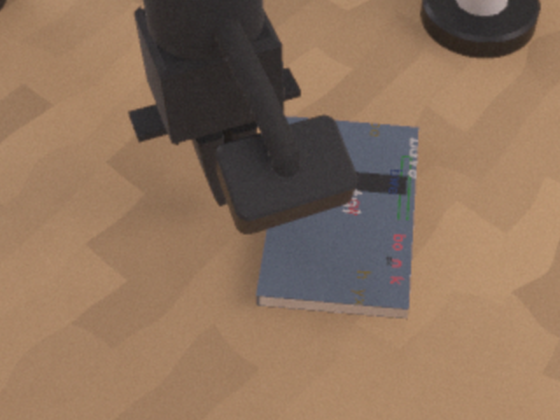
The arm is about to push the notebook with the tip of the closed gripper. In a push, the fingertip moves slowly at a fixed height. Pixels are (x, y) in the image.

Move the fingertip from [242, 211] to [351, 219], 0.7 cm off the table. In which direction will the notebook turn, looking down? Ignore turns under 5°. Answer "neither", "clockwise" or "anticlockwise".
anticlockwise
